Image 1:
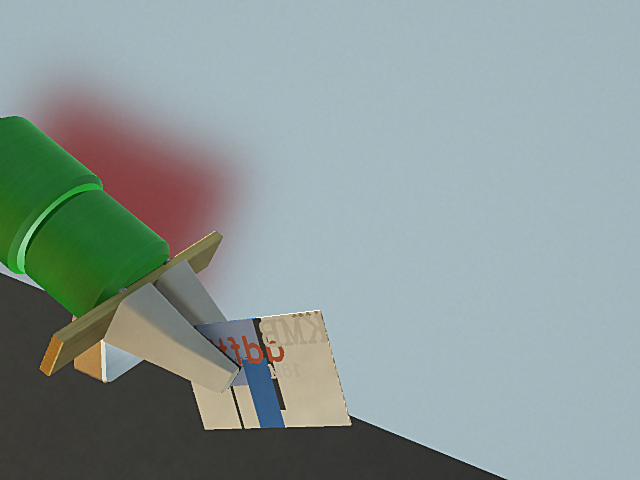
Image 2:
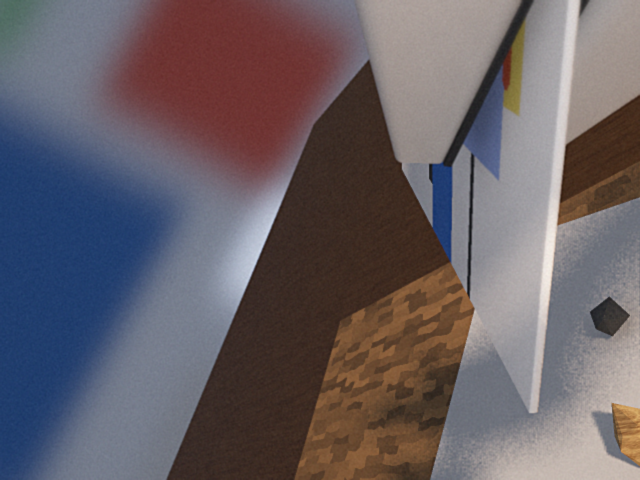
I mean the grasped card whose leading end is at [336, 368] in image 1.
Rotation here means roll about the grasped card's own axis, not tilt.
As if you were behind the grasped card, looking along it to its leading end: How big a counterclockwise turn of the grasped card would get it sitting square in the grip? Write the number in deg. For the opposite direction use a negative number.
-7

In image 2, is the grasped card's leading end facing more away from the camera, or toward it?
Away

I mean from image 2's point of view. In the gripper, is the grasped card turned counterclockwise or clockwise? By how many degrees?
Counterclockwise, 7 degrees
